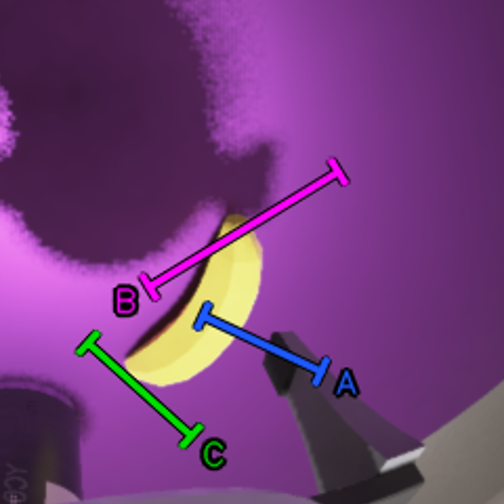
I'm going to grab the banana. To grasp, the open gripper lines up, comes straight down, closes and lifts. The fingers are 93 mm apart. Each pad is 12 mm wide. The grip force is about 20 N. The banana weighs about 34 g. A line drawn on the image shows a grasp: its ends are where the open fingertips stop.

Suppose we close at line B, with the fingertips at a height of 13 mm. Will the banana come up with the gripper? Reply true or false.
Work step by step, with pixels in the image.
Open fingertips: (149, 287) and (338, 171)
Way in: clear.
The fingers overlap it by 6 mm from their tips.
They only catch its edge, so the first finger pushes it aside.
Answer: false
